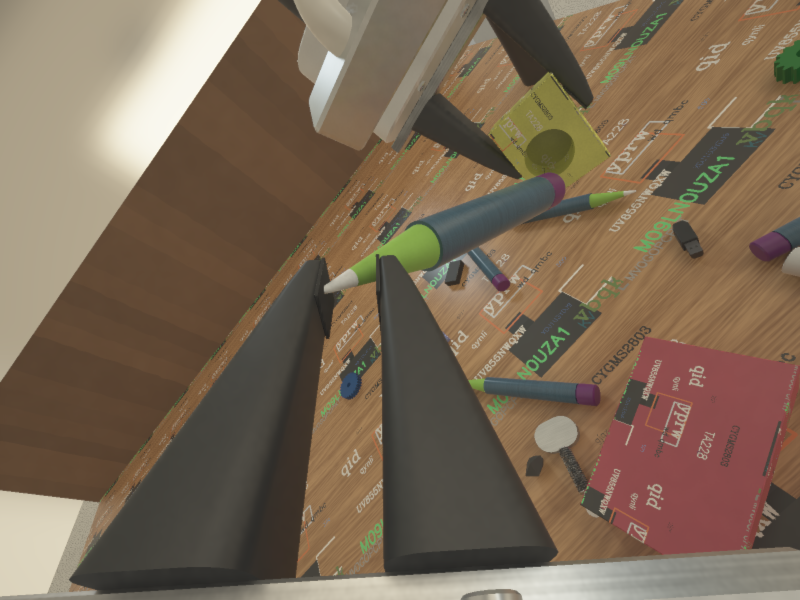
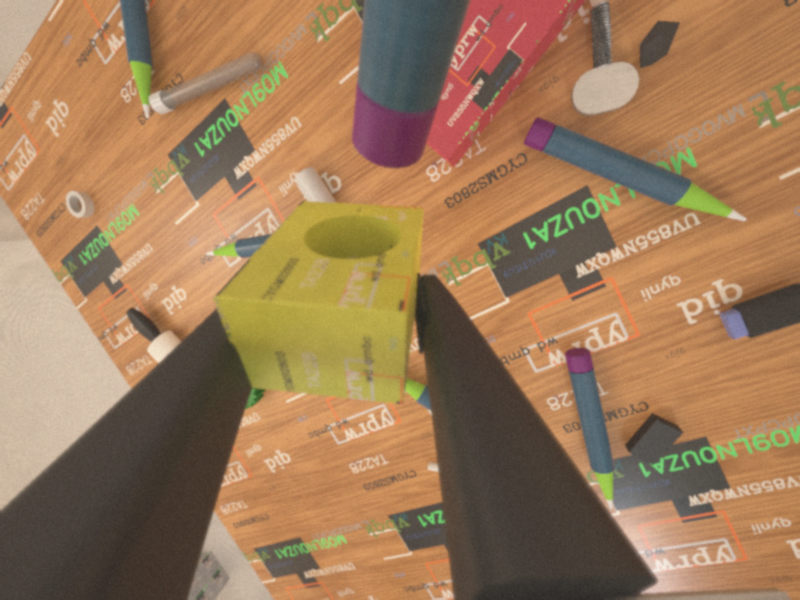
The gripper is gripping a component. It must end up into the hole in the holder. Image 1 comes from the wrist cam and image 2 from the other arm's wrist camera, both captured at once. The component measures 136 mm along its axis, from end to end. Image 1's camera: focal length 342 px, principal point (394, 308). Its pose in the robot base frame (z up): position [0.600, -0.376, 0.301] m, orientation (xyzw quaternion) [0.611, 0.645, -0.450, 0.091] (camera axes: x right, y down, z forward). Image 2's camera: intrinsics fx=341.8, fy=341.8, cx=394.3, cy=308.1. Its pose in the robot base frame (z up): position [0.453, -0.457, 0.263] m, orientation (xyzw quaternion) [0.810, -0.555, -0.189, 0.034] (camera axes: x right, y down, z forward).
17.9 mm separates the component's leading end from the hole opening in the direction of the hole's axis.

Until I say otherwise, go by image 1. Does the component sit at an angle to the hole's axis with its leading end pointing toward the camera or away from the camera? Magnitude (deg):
12° away
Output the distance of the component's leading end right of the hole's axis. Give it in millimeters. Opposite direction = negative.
-1
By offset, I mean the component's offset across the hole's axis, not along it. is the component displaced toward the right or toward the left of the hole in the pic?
toward the left
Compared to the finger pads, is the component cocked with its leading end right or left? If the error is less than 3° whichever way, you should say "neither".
Right
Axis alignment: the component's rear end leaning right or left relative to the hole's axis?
Left
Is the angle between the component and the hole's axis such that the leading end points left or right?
Right
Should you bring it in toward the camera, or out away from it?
In toward the camera
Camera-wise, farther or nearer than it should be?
Farther
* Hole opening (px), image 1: (549, 154)
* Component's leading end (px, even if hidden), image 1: (548, 190)
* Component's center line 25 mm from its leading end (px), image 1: (525, 200)
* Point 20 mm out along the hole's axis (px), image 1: (549, 165)
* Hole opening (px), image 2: (353, 234)
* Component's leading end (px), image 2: (387, 146)
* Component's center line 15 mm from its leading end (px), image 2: (401, 78)
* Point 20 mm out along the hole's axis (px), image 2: (346, 145)
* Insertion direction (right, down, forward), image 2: [0.00, 0.79, 0.62]
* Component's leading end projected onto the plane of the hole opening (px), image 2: (388, 219)
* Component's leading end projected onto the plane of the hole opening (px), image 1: (547, 179)
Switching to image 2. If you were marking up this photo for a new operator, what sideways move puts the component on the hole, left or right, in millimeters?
Left, 9 mm
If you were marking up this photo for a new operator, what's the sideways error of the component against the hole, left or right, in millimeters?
Right, 9 mm
